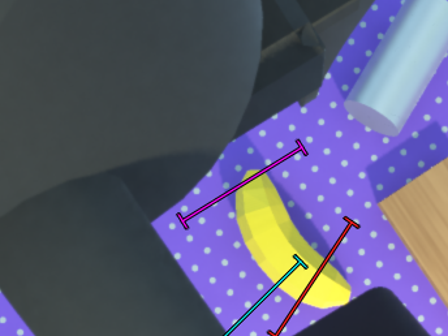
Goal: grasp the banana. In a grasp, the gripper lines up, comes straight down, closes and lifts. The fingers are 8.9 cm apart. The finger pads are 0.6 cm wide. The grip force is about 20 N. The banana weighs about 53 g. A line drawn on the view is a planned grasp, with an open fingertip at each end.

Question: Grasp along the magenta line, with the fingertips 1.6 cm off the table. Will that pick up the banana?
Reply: No.
